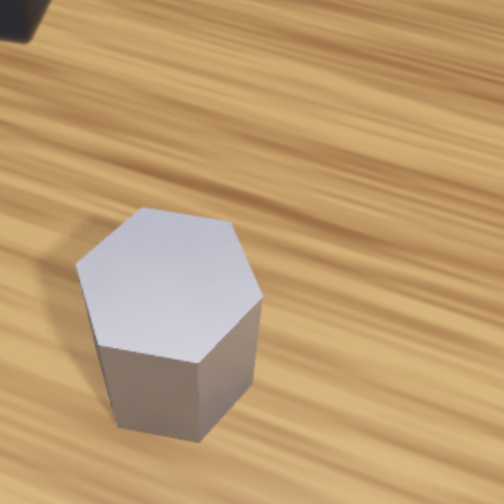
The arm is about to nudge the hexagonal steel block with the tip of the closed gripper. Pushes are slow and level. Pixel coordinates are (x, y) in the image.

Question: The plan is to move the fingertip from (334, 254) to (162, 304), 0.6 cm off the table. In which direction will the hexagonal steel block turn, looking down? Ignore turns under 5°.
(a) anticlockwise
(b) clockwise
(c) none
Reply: a
